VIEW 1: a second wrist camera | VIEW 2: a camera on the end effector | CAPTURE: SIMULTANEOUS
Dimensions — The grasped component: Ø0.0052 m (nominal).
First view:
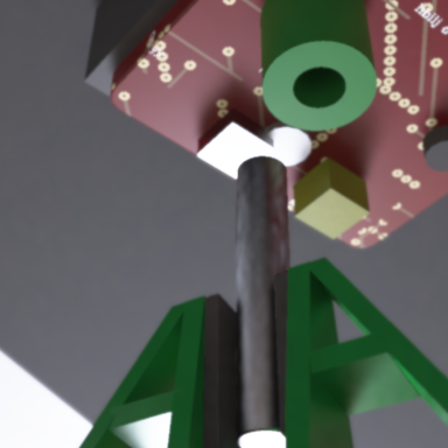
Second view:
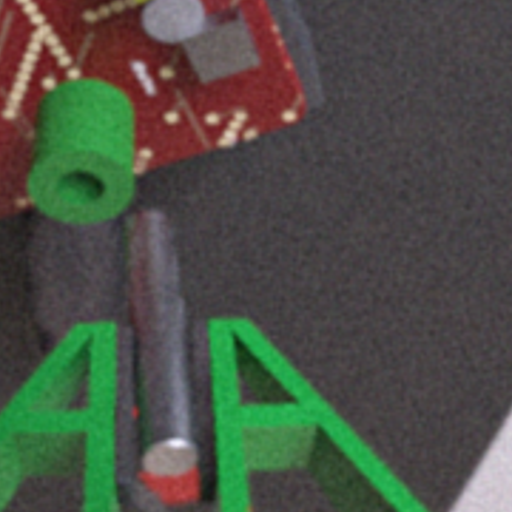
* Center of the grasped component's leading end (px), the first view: (261, 169)
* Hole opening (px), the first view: (319, 87)
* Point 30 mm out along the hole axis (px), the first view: (340, 318)
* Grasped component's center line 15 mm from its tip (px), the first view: (263, 294)
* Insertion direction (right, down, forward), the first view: [0.00, -0.75, 0.66]
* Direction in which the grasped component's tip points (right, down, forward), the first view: [0.00, -0.83, 0.55]
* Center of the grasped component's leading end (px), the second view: (147, 227)
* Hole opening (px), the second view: (80, 188)
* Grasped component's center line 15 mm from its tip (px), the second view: (157, 332)
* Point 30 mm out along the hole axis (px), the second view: (68, 419)
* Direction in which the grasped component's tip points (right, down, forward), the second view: [-0.06, -0.71, 0.70]
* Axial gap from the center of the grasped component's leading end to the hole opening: 7.4 mm
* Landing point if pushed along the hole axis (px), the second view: (147, 178)
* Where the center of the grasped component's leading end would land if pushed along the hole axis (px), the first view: (260, 121)

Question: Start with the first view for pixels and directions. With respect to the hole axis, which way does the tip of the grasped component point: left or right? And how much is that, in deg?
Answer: Right, 1°

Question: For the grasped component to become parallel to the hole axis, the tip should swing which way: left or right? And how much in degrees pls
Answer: Left, 1°

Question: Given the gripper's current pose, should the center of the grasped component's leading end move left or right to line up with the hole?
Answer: Right

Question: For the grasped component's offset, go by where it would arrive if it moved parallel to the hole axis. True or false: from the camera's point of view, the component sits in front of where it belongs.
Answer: False

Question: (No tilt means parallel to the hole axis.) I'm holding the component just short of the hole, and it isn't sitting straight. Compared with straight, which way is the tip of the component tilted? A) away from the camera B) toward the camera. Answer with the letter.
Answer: B

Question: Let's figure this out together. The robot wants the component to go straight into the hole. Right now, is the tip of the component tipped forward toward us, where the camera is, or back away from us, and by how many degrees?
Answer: Forward toward us, 7 degrees.

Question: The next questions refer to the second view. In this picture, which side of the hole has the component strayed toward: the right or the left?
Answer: It has strayed toward the right.

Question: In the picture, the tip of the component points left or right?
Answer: left

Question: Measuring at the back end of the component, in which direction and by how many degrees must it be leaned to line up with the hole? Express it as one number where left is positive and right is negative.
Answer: +3°
